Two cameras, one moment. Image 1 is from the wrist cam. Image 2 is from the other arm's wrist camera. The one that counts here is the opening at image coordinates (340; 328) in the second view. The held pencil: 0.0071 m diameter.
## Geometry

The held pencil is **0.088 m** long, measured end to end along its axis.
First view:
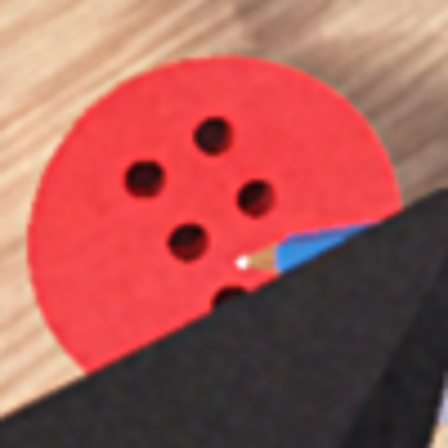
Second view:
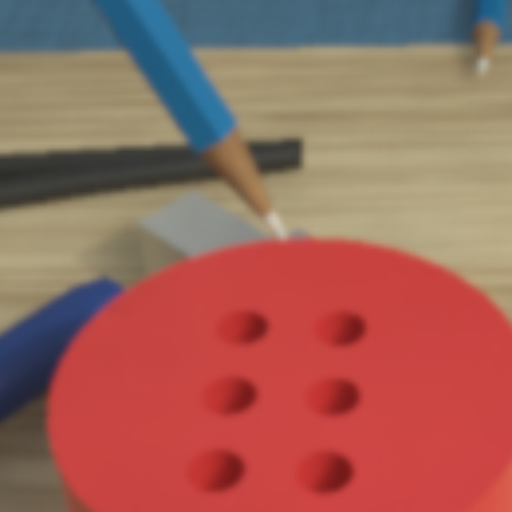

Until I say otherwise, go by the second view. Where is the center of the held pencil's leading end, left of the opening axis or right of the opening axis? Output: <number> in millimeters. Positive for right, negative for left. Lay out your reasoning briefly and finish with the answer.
Leading end at [283, 238], opening at [340, 328]
Gap along the axis ≈ 24.1 mm
Pushed straight in, it lands at [296, 377]
Its miss has a component of 47.7 px left
Scale that way ≈ 7.11 px/mm
Offset = 47.7 / 7.11 = 6.7 mm
Answer: -6.7
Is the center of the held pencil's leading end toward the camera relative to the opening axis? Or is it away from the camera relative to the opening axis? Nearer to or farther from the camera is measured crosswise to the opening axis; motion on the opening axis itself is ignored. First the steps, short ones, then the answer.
The second view: leading end at [283, 238], opening at [340, 328]
The first view: leading end at [238, 262], opening at [231, 304]
Let g be the gap along the axis, d the offset away from the second view's camera, and s the offset to the right in the second view
s ≈ -6.7 mm
In the second view it looks 12.0 mm out along the axis: 0.76 g + 0.65 d + 0.01 s = 12.0
In the first view it looks -5.7 mm out along the axis: 0.21 g + 0.94 d + 0.28 s = -5.7
Solving: g = 23.9 mm, d = -9.4 mm
Answer: Toward
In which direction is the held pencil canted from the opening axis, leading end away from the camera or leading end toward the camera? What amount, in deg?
Toward, 8°
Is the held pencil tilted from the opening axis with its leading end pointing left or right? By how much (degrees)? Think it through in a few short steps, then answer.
Leading end at [283, 238]
30 mm back along its center line: [153, 44]
If it were straight, that would be at [262, 28]
The difference has a component of 112.5 px left
At about 8.69 px/mm, that's 112.5 / 8.69 = 12.9 mm
Its rear end leans asin(12.9 / 30) = 25° that way, so its leading end points right
Answer: Right, 25°
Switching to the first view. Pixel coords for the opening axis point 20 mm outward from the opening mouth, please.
[241, 326]
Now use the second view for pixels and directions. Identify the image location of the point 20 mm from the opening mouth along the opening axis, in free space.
[332, 216]
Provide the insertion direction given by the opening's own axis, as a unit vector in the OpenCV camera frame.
[0.03, 0.74, 0.67]
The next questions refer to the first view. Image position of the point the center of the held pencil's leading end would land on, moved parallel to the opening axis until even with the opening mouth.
[226, 242]
